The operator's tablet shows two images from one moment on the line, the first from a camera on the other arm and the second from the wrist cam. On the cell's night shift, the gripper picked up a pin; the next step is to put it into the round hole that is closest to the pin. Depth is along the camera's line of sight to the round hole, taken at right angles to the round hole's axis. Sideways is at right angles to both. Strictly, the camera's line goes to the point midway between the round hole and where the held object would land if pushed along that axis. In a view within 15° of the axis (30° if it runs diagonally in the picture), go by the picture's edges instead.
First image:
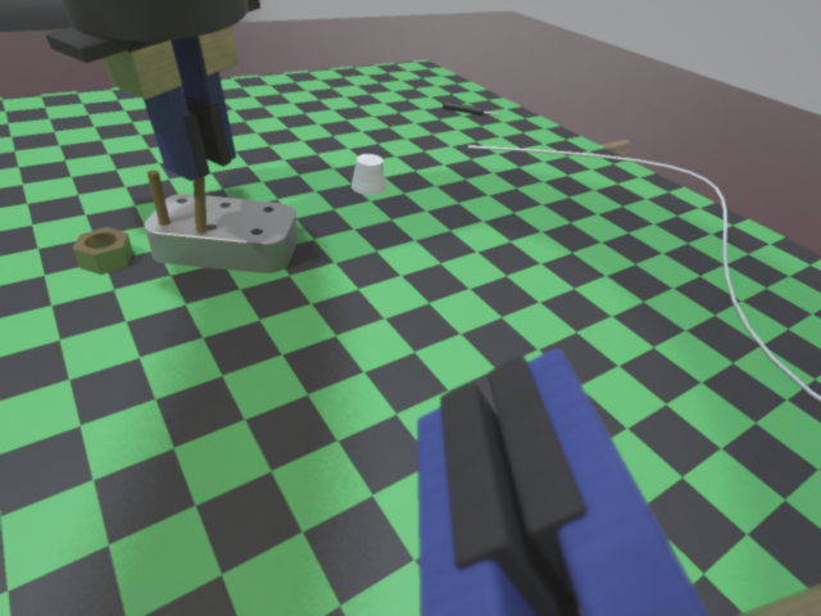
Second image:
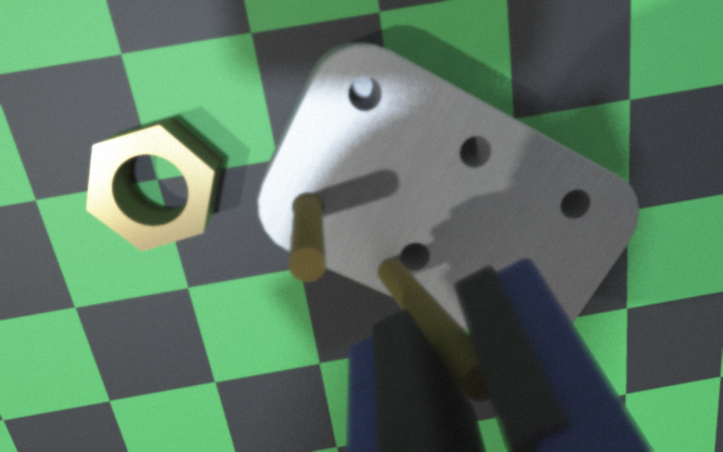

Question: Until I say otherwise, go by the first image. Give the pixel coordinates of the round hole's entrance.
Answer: (210, 227)
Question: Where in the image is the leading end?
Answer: (201, 230)
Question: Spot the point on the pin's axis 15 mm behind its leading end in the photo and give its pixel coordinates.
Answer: (200, 205)
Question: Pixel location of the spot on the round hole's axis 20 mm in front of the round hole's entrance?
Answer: (205, 196)
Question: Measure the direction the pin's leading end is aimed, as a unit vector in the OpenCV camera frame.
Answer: [-0.15, 0.85, 0.51]
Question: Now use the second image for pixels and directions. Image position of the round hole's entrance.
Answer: (414, 256)
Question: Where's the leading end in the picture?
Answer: (390, 271)
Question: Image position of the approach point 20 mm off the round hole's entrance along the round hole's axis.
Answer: (433, 296)
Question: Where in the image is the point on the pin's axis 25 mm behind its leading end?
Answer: (425, 313)
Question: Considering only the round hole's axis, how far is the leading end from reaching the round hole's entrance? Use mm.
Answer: 0.6 mm
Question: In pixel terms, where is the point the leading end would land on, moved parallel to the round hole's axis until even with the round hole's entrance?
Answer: (390, 270)
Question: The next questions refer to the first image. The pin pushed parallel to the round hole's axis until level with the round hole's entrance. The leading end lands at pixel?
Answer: (201, 231)
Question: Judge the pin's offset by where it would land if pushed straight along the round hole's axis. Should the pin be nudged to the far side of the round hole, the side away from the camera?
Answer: Yes
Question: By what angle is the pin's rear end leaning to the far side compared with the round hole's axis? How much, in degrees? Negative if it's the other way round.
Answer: +6
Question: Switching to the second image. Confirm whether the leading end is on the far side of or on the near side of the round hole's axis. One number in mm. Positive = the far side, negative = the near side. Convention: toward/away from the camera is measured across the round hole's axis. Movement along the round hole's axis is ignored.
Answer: +0.9
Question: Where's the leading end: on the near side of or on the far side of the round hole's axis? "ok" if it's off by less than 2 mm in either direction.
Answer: ok
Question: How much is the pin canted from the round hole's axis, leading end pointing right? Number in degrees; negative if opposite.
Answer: -9
